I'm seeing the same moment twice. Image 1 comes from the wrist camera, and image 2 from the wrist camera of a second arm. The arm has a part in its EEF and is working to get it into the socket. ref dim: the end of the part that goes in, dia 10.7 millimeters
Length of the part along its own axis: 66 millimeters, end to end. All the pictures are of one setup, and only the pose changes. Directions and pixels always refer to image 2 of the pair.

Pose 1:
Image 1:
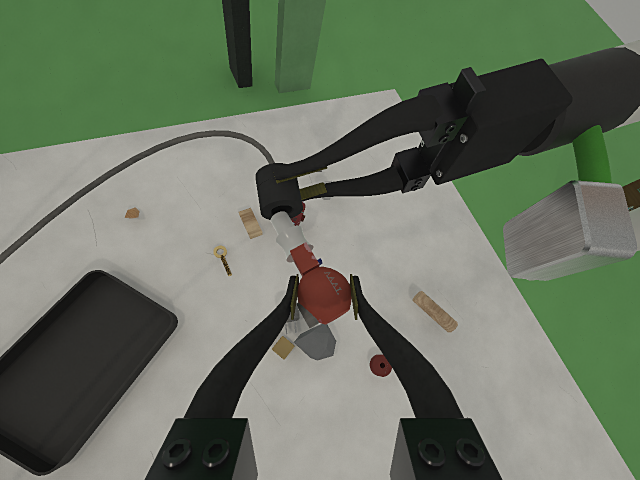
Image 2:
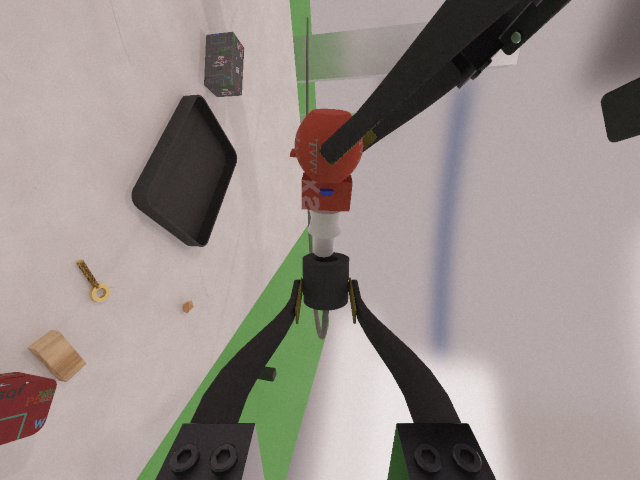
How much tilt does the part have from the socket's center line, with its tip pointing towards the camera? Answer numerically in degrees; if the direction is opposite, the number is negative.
-18.6
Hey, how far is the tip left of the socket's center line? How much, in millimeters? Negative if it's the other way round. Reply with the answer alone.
1
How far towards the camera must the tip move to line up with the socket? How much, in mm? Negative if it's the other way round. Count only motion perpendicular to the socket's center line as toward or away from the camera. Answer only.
3
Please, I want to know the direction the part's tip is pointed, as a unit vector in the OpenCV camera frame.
[-0.05, 0.81, 0.58]

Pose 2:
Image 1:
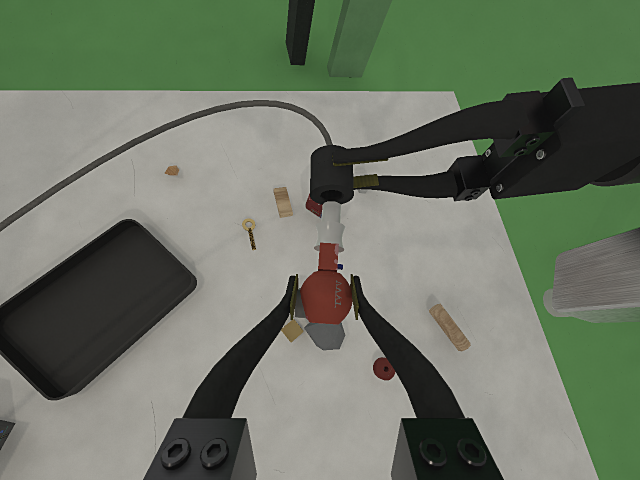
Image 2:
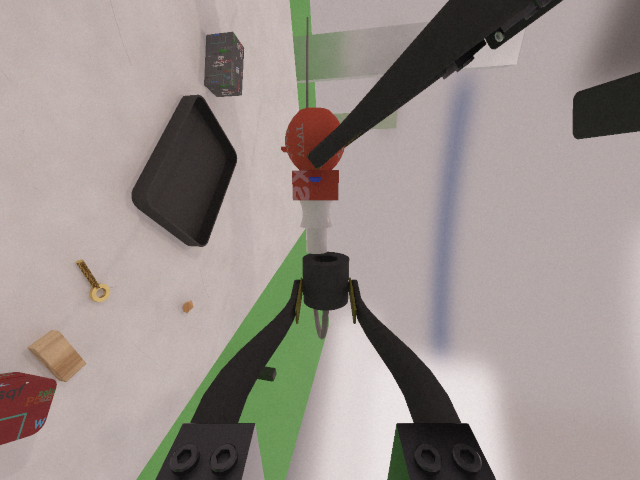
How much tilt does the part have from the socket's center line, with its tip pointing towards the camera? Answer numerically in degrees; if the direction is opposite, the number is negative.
3.8
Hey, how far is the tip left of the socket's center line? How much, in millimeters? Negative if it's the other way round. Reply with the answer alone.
5
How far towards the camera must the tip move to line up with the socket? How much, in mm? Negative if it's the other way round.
0
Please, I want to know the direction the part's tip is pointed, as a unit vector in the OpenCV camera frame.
[0.01, 0.97, 0.23]

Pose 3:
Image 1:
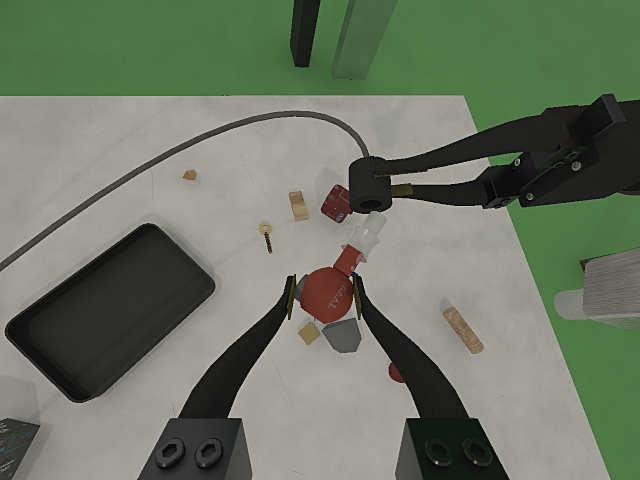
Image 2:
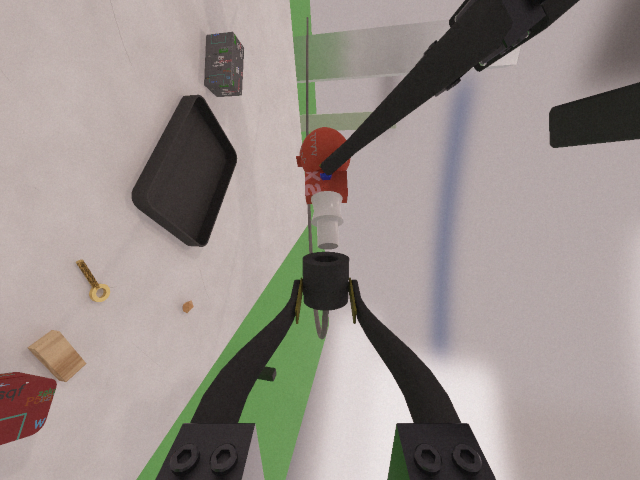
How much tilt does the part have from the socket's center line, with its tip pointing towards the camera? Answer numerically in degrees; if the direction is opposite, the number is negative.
33.9
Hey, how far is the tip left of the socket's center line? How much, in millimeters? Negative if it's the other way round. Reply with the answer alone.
-1
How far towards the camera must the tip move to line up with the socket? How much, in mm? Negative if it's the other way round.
-4
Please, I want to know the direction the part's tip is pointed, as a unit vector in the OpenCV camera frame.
[0.03, 0.96, -0.29]

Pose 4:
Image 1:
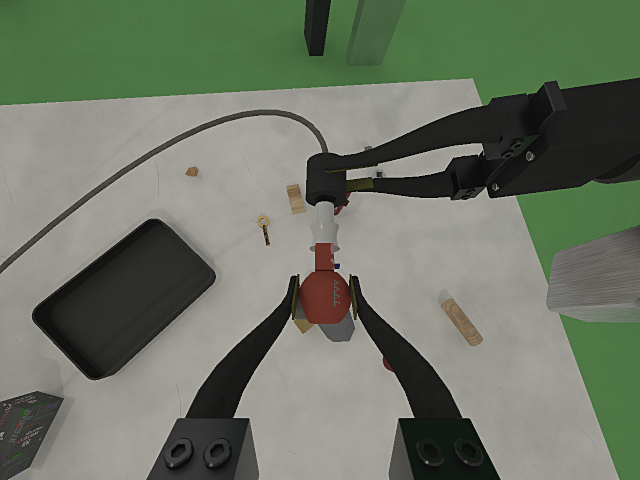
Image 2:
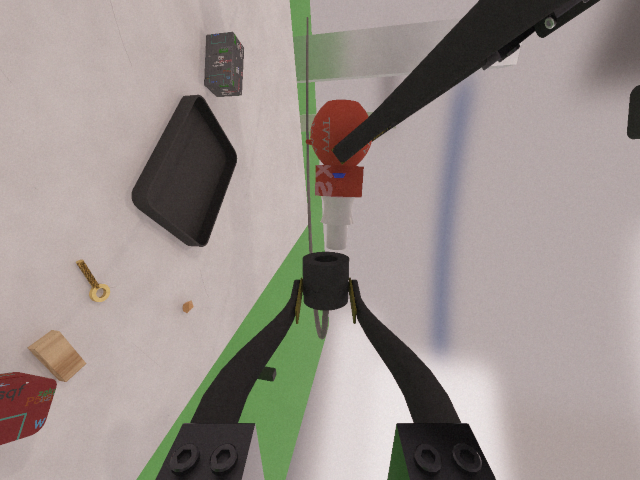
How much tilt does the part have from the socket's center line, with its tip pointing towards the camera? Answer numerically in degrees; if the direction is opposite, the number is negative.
-1.0
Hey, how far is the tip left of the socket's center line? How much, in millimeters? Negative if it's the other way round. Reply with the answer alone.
-5
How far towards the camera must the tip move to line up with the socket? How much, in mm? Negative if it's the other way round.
0
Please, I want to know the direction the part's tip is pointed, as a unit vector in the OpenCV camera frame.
[-0.03, 0.95, 0.31]

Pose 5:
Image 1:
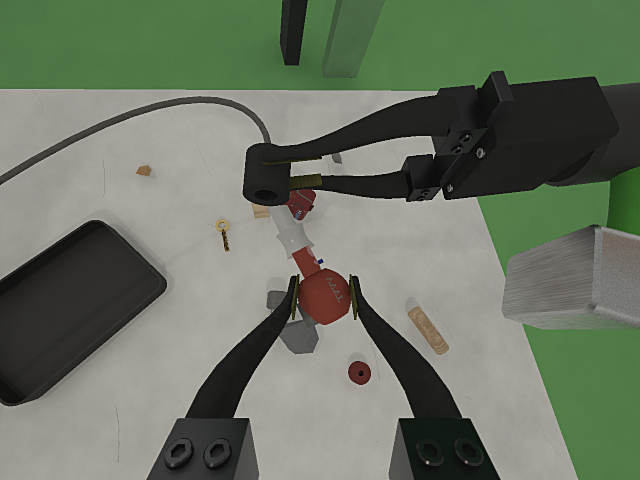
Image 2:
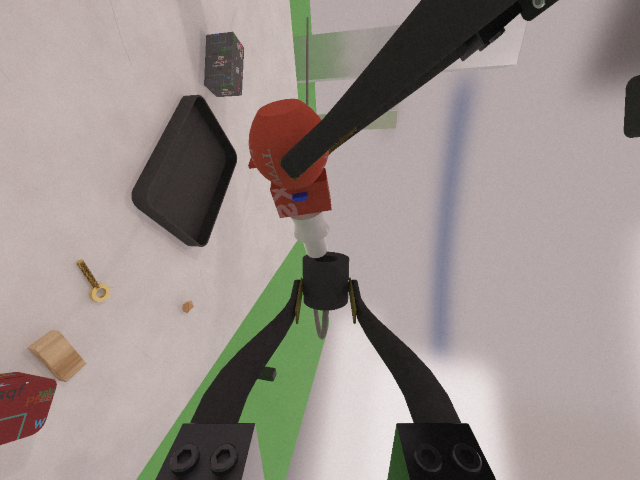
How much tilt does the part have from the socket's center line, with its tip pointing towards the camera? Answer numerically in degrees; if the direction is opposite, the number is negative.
-28.7
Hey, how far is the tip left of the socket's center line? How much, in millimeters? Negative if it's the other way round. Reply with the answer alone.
4
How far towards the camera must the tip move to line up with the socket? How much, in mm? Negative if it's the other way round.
-6
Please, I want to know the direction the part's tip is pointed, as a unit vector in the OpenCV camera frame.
[0.16, 0.69, 0.71]
